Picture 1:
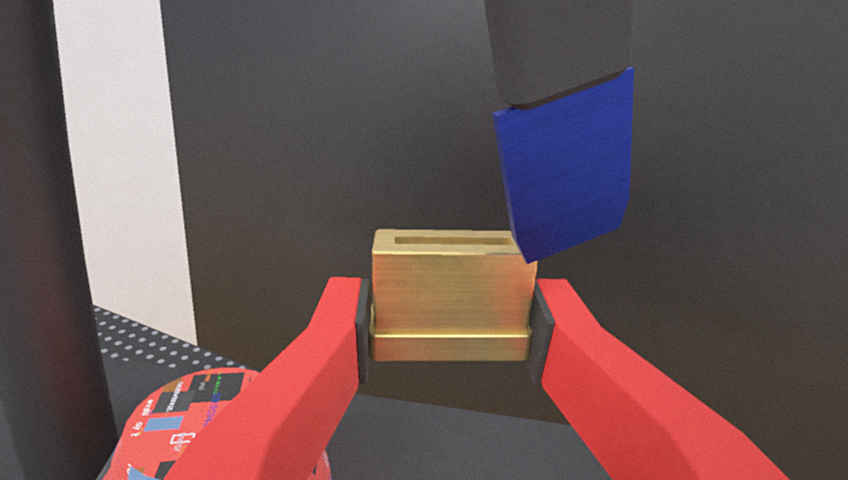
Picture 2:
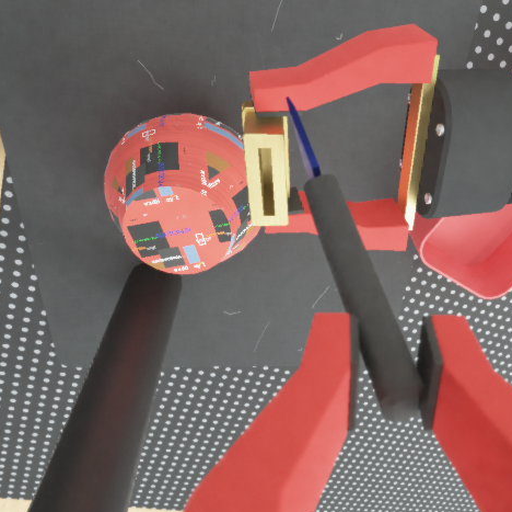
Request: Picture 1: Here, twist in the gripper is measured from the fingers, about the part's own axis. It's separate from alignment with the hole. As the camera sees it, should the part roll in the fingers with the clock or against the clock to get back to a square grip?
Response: with the clock
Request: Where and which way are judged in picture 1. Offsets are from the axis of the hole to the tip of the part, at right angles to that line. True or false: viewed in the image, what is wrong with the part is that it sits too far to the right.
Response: True
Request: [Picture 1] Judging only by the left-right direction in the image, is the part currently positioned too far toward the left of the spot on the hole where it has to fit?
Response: No
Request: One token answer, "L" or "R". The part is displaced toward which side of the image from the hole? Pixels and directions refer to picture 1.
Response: R
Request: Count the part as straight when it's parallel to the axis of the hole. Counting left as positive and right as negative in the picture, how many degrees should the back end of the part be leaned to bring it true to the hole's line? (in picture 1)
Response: -12°
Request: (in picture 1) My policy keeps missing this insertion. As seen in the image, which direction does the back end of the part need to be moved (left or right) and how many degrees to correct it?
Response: Right, 12 degrees
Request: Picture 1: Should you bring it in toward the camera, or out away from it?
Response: Out away from it
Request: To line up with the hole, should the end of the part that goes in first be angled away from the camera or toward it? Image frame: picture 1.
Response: toward
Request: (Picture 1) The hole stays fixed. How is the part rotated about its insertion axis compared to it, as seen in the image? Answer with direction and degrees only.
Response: counterclockwise 13 degrees
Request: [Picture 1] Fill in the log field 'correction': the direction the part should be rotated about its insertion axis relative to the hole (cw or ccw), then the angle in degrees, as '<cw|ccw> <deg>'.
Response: cw 13
